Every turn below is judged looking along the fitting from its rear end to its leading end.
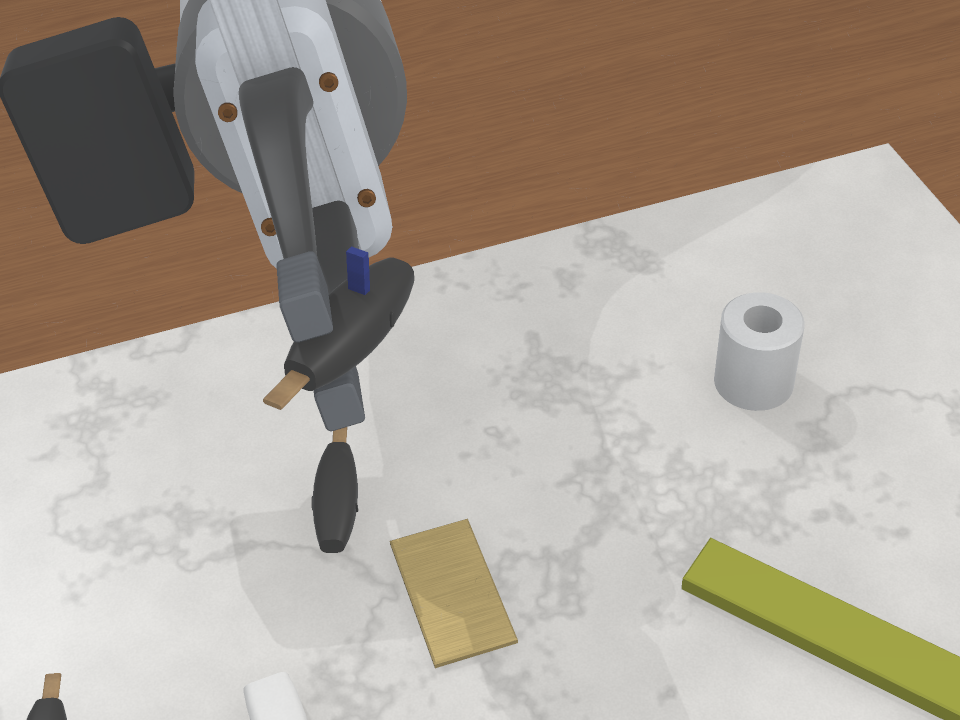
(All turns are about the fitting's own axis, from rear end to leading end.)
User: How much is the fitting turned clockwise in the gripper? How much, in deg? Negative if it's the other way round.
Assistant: -17
